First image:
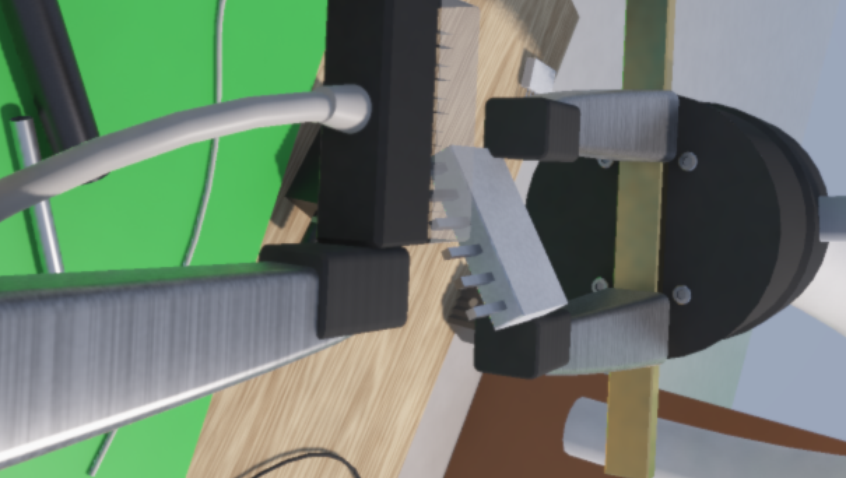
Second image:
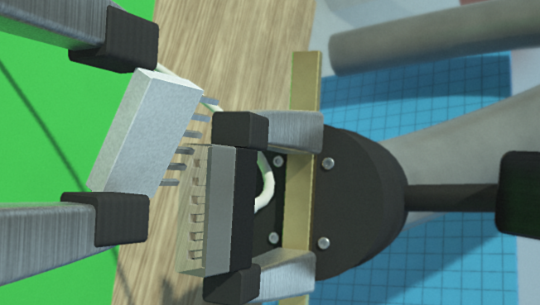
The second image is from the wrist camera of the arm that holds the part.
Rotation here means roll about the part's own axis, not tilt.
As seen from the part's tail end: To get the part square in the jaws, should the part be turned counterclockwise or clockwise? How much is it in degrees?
Counterclockwise, 29°

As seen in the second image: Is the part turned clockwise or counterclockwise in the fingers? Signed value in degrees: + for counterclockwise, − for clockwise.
-29
